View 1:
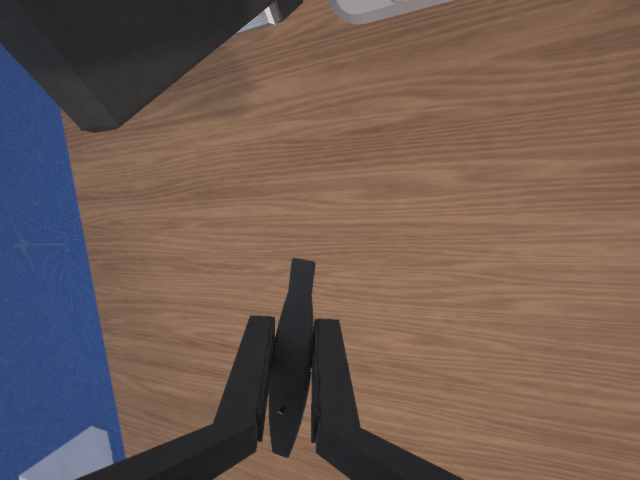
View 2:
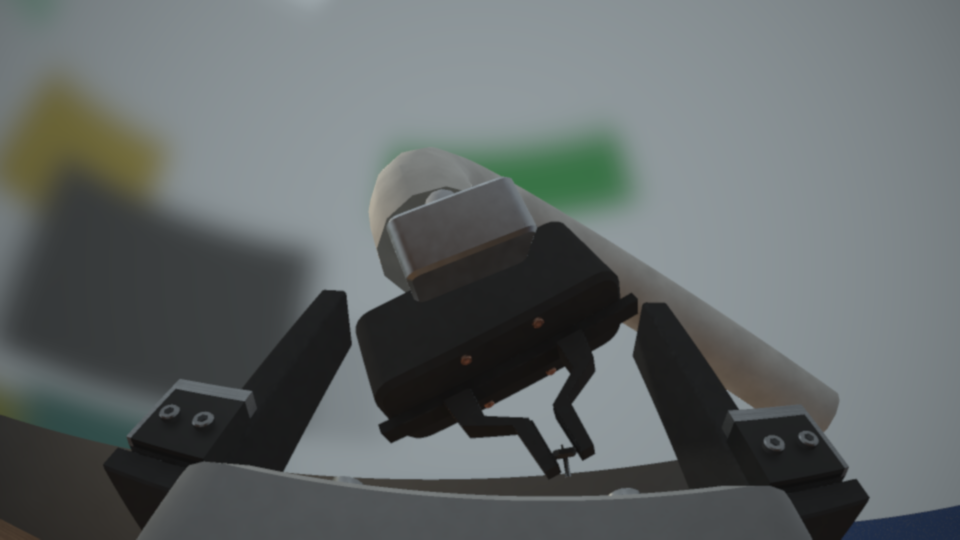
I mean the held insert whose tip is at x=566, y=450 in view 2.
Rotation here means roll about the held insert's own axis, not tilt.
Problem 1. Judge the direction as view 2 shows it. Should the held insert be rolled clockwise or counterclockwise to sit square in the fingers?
counterclockwise
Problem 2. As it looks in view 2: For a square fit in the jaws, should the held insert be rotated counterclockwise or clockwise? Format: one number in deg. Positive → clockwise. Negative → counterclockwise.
-19
